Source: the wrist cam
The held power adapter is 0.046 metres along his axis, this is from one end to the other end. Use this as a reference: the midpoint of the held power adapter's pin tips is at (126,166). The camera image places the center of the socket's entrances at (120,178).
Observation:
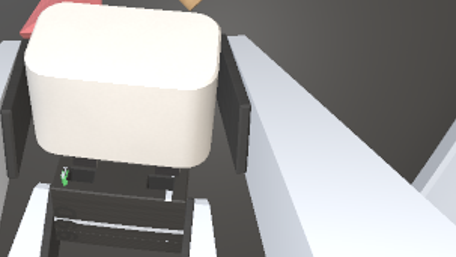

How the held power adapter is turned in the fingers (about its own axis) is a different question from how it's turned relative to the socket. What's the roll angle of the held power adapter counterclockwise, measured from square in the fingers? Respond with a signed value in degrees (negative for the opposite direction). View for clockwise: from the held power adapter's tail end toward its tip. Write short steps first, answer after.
Across its tip, its midline runs from (75,160) to (179,171)
Square in the fingers, that would run from (74,167) to (179,164)
So it's rolled about 9° clockwise
Answer: -9

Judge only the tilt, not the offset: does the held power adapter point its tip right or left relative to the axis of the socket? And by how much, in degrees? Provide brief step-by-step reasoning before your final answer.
Tip at (126,166)
30 mm back along its center line: (125,90)
If it were straight, that would be at (126,82)
The difference has a component of 0.9 px left
At about 4.17 px/mm, that's 0.9 / 4.17 = 0.2 mm
Its tail end leans asin(0.2 / 30) = 0° that way
Answer: 0 deg

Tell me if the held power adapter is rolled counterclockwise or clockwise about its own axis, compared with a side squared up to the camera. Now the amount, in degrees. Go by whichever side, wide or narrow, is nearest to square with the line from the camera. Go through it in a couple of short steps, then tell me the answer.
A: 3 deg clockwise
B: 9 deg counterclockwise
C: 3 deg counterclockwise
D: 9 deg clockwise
Across its tip, its midline runs from (75,160) to (179,171)
Square to the camera, that would run from (74,167) to (179,164)
So it's rolled about 9° clockwise
Answer: D

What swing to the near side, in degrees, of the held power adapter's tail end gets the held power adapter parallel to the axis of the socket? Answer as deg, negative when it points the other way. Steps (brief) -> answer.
If it were straight, the held power adapter would be seen about 43° from end-on
It's seen about 37° from end-on
Its tail end leans 43 - 37 = 6° to the near side, so its tip points to the far side
Answer: -6

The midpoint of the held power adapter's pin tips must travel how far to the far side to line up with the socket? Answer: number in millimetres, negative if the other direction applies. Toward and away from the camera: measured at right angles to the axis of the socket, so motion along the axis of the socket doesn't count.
1.1
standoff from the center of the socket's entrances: 6.2 mm
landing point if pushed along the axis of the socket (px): (127,181)
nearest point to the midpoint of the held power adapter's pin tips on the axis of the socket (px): (120,163)
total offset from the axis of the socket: 2.0 mm
